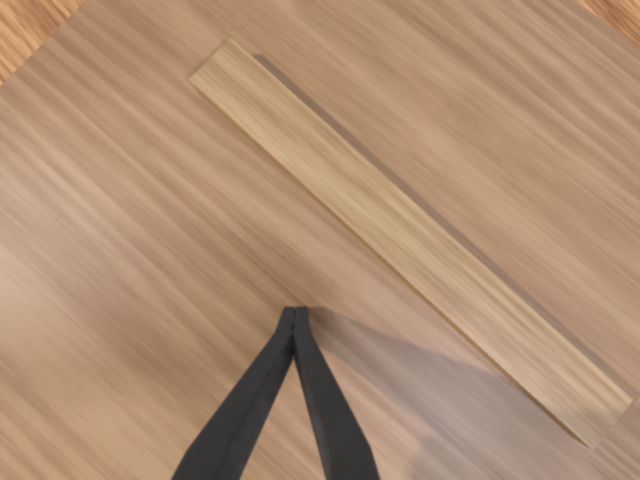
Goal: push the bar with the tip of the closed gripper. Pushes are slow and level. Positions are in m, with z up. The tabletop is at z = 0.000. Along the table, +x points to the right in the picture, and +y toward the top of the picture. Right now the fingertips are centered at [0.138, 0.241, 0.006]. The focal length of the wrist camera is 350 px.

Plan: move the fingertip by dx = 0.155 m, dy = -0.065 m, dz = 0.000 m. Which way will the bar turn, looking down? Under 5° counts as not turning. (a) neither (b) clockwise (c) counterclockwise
a
